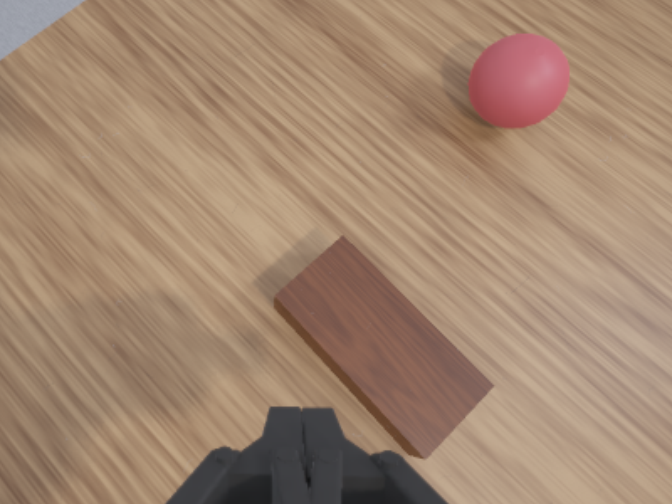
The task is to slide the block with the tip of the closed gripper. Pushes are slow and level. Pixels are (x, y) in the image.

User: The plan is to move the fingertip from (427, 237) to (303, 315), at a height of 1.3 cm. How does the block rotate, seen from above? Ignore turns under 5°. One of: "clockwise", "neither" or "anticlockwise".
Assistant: anticlockwise
